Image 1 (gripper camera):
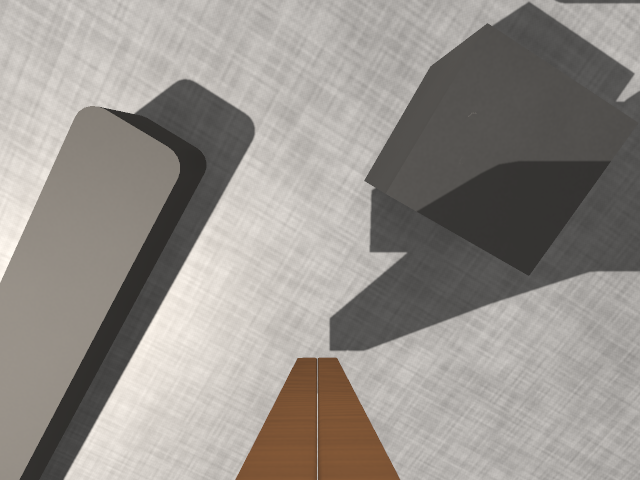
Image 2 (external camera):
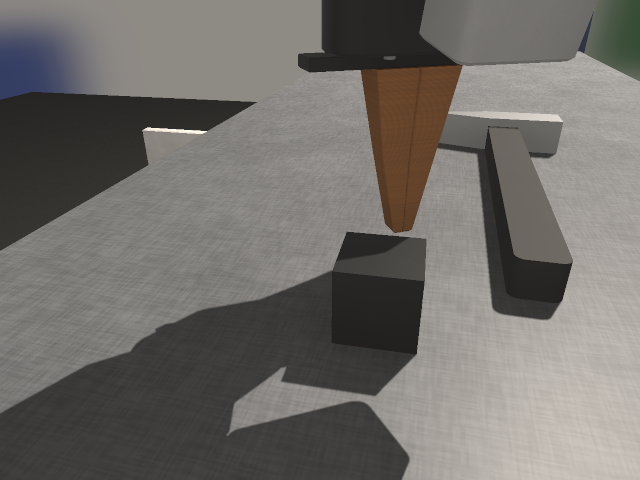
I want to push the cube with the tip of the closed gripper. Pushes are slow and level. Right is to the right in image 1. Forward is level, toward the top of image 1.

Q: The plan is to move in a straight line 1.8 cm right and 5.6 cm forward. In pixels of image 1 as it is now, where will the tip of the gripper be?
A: [387, 171]

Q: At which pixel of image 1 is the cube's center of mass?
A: [473, 157]

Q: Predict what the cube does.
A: It slides, and turns clockwise by about 25° (seen from above).

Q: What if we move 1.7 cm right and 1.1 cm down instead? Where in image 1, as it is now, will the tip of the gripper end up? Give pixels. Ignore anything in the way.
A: [372, 353]

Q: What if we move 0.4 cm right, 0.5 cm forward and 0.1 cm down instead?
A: [331, 356]

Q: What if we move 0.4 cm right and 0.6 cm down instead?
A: [329, 362]
